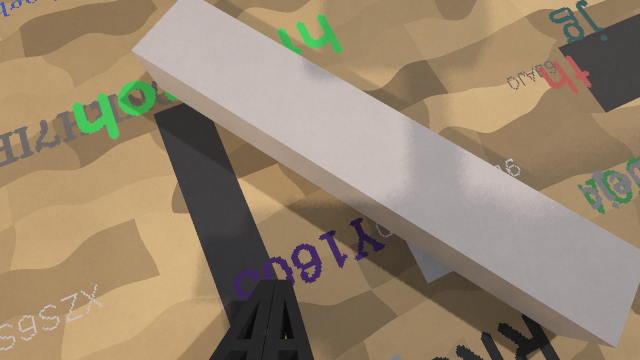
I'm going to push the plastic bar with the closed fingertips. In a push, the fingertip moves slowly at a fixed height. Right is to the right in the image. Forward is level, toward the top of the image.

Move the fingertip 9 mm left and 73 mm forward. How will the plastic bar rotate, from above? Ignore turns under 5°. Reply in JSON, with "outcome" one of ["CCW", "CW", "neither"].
{"outcome": "CW"}

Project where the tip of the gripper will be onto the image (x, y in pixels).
(258, 76)

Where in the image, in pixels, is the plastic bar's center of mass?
(367, 158)
